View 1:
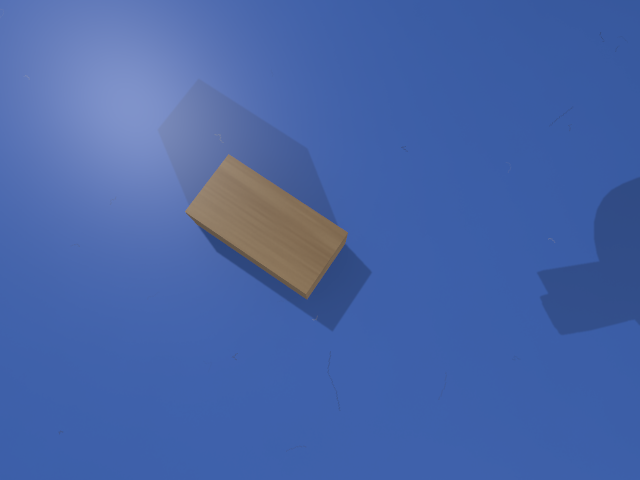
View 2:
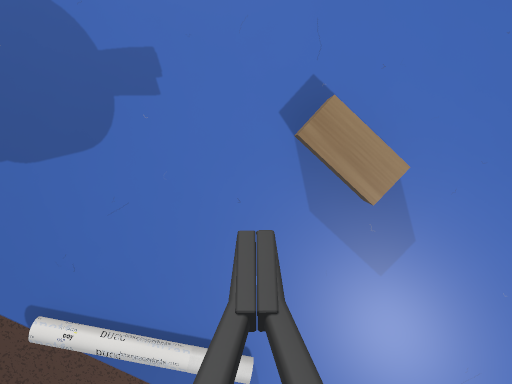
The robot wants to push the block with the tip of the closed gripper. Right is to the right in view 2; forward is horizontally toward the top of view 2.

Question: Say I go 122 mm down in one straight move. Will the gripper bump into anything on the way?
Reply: Yes.
